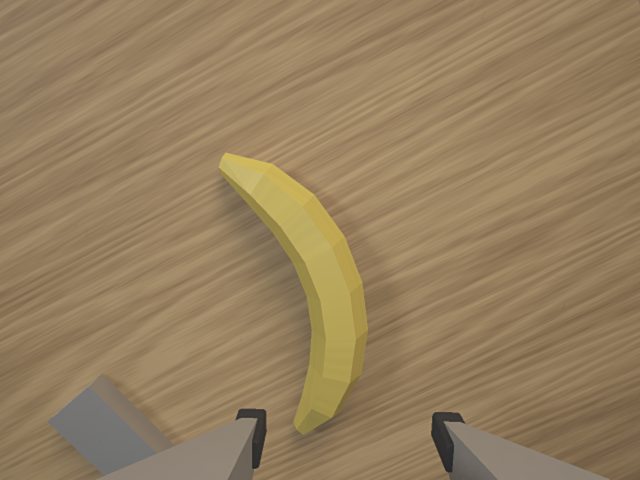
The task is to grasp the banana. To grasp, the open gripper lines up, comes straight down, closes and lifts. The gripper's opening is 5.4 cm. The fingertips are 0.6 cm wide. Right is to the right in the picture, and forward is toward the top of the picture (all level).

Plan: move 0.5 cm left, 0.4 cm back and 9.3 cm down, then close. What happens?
It's held firmly, and lifts cleanly.

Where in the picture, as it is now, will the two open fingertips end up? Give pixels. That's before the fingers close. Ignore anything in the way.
[279, 327] and [378, 329]

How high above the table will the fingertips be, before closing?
0.6 cm

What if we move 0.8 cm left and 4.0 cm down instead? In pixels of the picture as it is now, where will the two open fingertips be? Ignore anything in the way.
[259, 364] and [387, 367]

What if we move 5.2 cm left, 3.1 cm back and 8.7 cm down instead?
[193, 376] and [292, 378]

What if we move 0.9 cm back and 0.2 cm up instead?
[266, 448] and [431, 451]

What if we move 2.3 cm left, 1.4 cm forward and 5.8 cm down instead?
[232, 318] and [350, 320]

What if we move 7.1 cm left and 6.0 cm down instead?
[132, 344] and [247, 346]

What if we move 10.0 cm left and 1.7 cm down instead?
[2, 393] and [148, 395]

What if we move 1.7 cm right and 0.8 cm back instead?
[317, 442] and [480, 445]

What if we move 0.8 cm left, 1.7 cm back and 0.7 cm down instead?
[248, 453] and [402, 456]
